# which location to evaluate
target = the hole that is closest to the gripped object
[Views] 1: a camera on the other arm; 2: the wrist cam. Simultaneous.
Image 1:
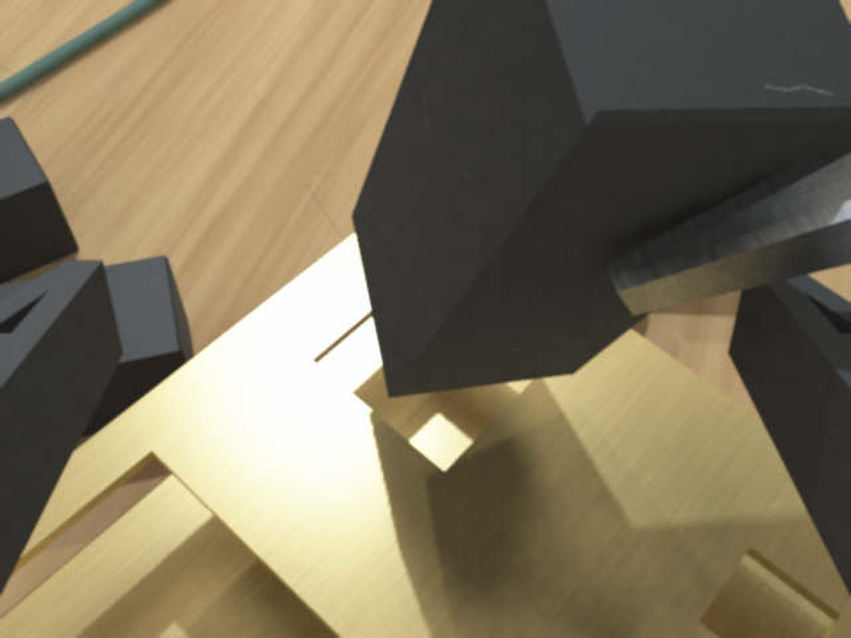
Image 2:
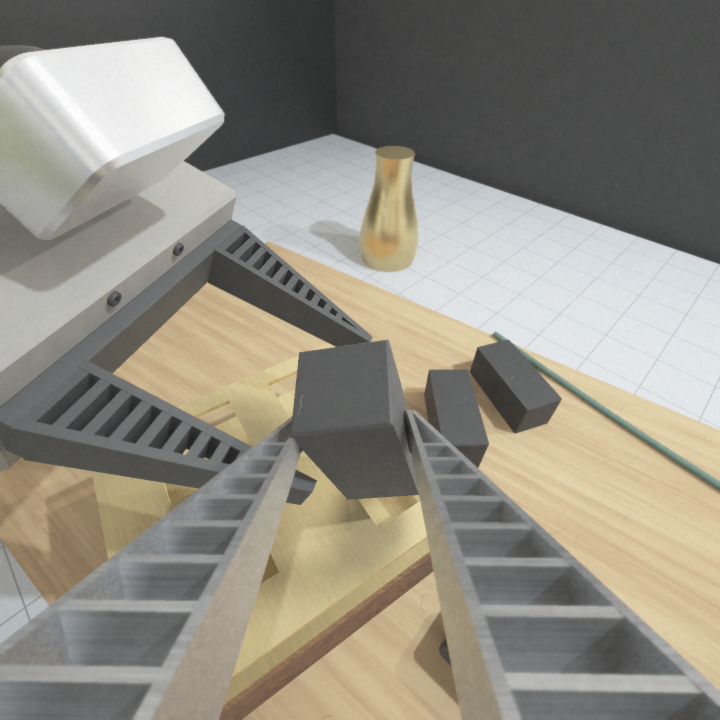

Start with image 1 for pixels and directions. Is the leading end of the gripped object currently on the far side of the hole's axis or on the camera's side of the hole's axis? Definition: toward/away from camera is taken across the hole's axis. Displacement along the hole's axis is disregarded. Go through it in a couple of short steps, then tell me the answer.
Image 1: leading end at (460, 296), hole at (435, 357)
Image 2: leading end at (381, 462), hole at (386, 483)
Let g be the gap along the axis, d the offset away from image 1's camera, and s the offset to the right in image 1
s ≈ 2.7 mm
In image 1 it looks 9.4 mm out along the axis: 0.54 g + 0.84 d - 0.01 s = 9.4
In image 2 it looks -2.8 mm across the axis (right is positive): 0.98 d - 0.22 s = -2.8
Solving: g = 21.0 mm, d = -2.3 mm
=> Camera's side
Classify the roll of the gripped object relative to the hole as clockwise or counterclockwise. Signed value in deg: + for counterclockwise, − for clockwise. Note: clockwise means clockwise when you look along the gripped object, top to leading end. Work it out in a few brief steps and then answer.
Across its leading end, its midline runs from (441, 217) to (481, 382)
Matched to the hole, that would run from (397, 233) to (525, 361)
So it's rolled about 34° clockwise
=> -34
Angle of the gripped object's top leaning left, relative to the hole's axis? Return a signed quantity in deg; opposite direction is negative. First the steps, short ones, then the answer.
Leading end at (460, 296)
50 mm back along its center line: (613, 85)
If it were straight, that would be at (501, 5)
The difference has a component of 119.3 px right
At about 10.07 px/mm, that's 119.3 / 10.07 = 11.8 mm
Its top leans asin(11.8 / 50) = 14° that way, so its leading end points left
=> -14
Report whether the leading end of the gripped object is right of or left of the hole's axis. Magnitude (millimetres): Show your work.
Leading end at (460, 296), hole at (435, 357)
Gap along the axis ≈ 21.1 mm
Pushed straight in, it lands at (450, 370)
Its miss has a component of 16.0 px right
Scale that way ≈ 5.85 px/mm
Offset = 16.0 / 5.85 = 2.7 mm
=> 2.7 mm right
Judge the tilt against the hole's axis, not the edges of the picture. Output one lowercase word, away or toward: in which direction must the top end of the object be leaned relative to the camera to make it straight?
away
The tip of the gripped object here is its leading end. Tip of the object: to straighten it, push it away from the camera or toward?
Toward
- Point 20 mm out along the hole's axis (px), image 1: (443, 287)
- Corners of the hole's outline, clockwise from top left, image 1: (311, 359), (428, 260), (557, 354), (444, 471)
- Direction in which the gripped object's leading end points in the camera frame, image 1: [-0.26, 0.39, 0.88]
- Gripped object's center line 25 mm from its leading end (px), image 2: (369, 439)
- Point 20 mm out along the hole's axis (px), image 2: (389, 460)
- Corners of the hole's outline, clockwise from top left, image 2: (341, 474), (393, 444), (432, 492), (378, 528)
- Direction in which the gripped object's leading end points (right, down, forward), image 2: [0.22, 0.56, 0.80]
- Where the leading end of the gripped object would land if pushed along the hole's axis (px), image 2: (379, 486)
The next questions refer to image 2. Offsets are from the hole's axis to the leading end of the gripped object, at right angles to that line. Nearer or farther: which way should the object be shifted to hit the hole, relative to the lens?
Farther
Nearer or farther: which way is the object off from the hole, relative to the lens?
Nearer
